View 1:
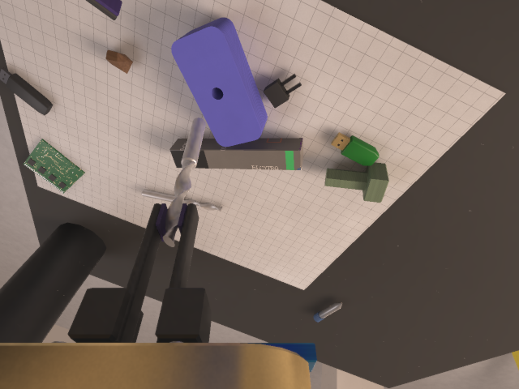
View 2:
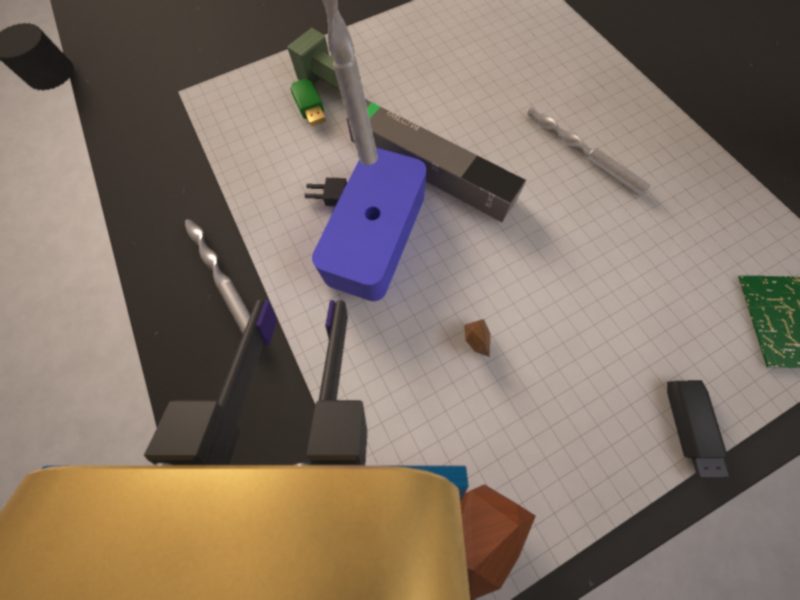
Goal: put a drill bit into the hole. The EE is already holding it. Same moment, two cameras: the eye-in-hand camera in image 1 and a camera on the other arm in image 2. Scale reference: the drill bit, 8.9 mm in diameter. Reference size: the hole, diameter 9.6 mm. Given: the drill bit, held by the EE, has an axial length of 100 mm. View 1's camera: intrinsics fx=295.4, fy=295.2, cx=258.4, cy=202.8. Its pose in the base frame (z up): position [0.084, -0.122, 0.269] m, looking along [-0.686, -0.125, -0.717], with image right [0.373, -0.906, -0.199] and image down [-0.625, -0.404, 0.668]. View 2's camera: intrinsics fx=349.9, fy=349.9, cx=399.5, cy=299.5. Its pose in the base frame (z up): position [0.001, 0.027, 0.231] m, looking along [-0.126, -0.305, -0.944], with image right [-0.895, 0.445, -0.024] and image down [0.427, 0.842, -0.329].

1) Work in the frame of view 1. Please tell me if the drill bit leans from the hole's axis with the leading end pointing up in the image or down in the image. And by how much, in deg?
4° up

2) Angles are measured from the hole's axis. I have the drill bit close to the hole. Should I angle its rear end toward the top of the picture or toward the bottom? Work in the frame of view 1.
Top
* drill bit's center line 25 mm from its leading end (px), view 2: (356, 110)
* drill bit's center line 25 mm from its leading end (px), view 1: (193, 144)
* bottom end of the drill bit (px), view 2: (369, 160)

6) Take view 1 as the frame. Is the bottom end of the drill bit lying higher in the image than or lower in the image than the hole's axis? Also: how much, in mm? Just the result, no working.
3.3 mm lower

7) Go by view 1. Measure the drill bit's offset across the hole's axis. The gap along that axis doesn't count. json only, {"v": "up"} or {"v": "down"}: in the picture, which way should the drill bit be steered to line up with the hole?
{"v": "up"}
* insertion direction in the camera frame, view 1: [0.20, -0.67, 0.72]
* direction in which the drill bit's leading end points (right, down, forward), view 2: [0.13, 0.49, 0.86]
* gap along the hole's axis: 41.6 mm

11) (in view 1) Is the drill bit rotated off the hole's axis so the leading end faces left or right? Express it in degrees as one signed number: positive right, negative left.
-11

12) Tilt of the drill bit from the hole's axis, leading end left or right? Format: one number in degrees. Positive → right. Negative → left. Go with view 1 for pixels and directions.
-11
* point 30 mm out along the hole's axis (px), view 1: (204, 110)
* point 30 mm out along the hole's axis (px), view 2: (366, 180)
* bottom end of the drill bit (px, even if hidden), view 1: (199, 122)
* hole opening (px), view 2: (372, 213)
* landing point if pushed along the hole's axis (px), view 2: (376, 209)
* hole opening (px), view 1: (217, 93)
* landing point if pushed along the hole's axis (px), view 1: (217, 97)

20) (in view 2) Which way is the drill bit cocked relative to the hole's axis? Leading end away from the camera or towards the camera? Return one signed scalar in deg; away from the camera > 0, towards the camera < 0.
-11

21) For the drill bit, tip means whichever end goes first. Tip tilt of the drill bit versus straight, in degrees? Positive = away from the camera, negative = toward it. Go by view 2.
-11°

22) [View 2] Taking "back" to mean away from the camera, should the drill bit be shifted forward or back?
forward

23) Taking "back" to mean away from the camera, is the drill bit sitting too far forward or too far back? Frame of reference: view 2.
too far back
